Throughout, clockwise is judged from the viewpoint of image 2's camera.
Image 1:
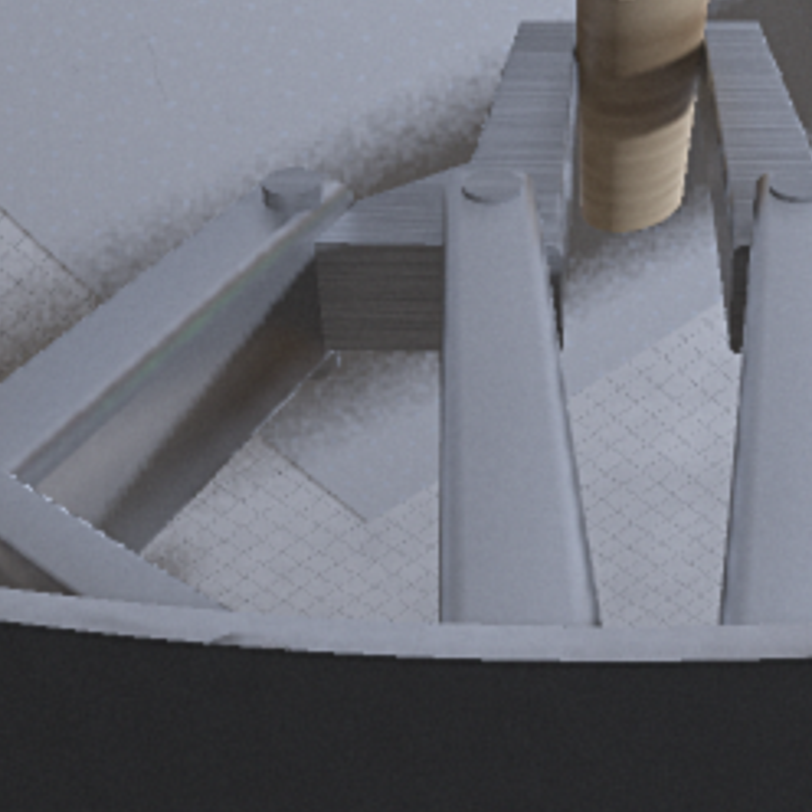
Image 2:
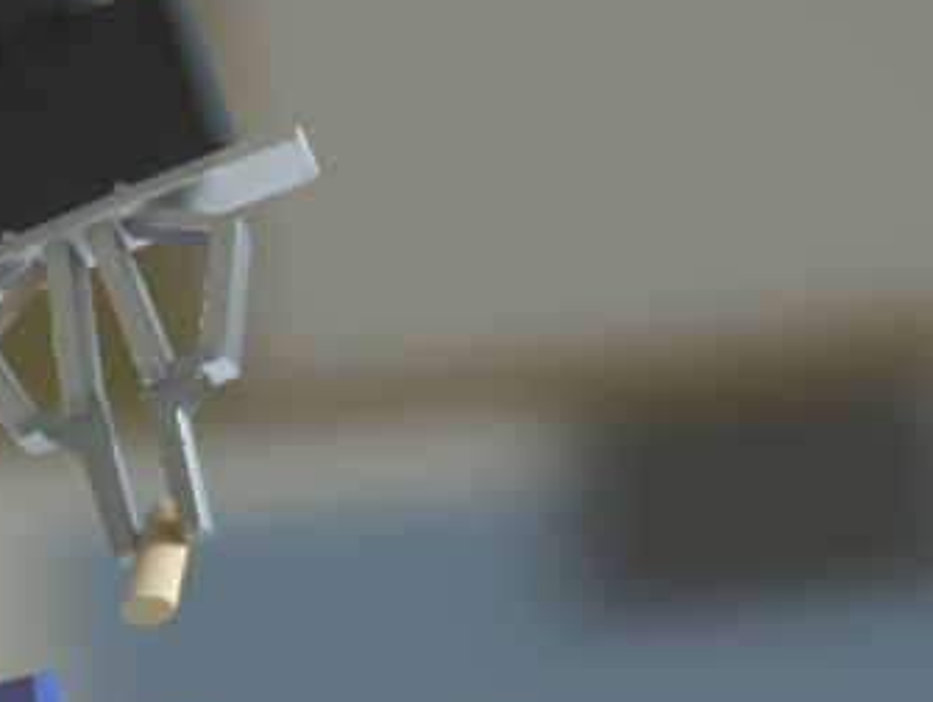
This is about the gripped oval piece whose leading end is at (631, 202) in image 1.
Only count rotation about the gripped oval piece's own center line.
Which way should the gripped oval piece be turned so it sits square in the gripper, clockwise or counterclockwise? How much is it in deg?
counterclockwise, 15°
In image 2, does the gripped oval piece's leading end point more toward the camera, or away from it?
toward
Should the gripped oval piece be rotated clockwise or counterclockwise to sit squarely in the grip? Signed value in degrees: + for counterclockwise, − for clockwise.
15
